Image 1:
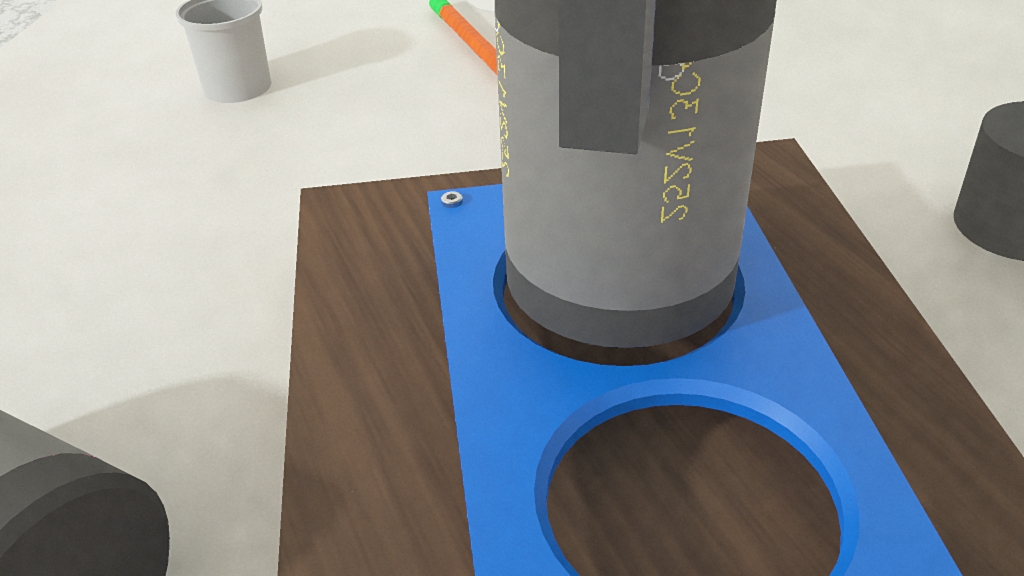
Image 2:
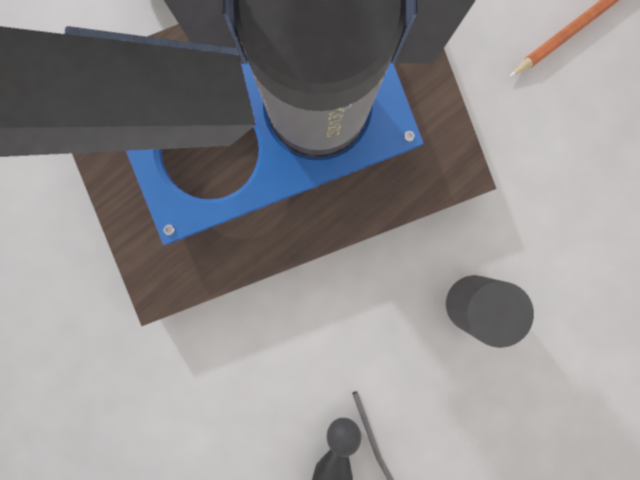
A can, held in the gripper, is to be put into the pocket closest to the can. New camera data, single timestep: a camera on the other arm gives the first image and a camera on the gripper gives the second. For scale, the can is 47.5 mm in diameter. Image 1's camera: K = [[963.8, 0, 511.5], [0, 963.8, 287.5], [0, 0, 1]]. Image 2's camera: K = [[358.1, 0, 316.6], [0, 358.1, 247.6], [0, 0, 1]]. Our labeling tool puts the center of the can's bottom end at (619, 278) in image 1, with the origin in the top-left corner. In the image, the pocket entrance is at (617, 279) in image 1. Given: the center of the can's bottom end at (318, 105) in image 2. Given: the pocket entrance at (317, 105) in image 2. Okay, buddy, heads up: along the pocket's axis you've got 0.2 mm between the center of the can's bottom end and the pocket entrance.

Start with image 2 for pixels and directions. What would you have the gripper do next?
It's lined up and straight, so push it straight in.
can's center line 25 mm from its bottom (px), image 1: (624, 177)
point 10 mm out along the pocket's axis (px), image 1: (619, 241)
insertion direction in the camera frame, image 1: [0.03, 0.77, 0.63]
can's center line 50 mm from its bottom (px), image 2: (319, 51)
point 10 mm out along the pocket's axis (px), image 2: (317, 97)
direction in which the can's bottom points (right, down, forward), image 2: [0.00, -0.03, 1.00]
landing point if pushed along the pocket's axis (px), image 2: (318, 106)
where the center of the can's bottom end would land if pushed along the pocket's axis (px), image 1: (619, 278)
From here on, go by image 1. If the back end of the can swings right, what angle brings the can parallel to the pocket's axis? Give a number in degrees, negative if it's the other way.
0
